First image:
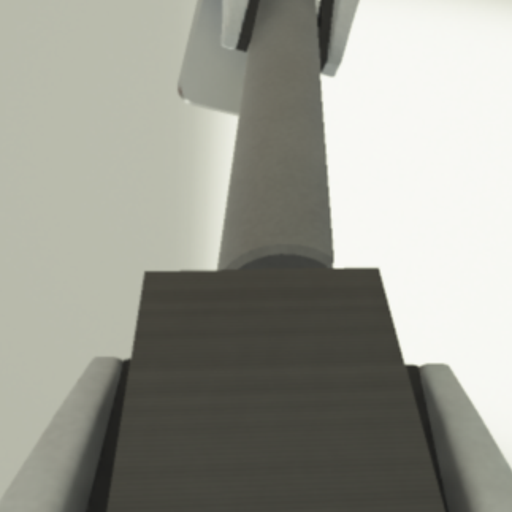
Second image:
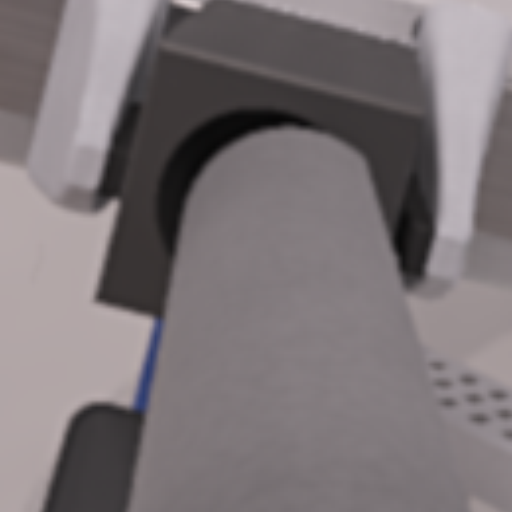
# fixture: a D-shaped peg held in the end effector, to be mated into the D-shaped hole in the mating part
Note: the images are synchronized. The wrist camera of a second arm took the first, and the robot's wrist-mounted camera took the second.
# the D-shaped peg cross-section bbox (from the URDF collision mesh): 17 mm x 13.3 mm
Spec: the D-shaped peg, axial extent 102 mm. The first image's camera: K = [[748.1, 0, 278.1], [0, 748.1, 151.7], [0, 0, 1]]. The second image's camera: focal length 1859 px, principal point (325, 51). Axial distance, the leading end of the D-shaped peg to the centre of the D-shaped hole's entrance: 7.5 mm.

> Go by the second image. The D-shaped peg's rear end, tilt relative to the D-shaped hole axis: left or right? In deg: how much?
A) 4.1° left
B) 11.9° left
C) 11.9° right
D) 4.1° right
D
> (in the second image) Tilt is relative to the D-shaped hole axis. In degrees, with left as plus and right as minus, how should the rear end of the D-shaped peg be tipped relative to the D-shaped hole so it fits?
+4.1°
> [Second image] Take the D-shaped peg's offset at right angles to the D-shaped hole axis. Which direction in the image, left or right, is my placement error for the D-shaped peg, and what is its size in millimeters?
Right, 3.0 mm
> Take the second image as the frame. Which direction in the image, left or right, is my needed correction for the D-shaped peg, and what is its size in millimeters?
Left, 3.0 mm
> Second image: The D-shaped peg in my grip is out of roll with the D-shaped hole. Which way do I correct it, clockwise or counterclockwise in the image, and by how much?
Clockwise, by 4.5°.
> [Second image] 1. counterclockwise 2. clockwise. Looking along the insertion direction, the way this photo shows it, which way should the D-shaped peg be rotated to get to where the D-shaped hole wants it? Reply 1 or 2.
2
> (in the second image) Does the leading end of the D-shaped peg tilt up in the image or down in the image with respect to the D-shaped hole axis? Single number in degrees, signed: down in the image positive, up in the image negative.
-0.9
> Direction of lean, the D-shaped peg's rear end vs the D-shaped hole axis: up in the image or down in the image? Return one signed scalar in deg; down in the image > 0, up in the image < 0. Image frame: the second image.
+0.9
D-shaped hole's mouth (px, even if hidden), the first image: (261, 351)
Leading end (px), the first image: (285, 306)
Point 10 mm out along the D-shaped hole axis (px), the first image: (258, 289)
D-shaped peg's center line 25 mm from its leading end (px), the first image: (287, 189)
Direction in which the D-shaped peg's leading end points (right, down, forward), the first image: [-0.02, 0.50, -0.87]
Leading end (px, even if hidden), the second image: (288, 231)
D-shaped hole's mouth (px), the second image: (257, 209)
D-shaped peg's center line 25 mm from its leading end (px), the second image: (294, 315)
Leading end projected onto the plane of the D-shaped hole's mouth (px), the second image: (293, 212)
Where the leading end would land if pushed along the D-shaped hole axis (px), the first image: (289, 354)
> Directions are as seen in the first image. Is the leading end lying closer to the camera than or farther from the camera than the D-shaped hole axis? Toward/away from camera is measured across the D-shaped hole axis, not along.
Farther
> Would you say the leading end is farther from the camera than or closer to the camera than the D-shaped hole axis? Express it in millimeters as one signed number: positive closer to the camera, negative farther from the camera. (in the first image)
-0.7
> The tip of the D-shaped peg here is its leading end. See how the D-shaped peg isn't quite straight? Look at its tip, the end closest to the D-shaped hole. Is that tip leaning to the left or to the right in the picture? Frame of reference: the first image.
Left
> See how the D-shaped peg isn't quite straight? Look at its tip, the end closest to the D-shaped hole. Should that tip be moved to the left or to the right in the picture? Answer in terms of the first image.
Right
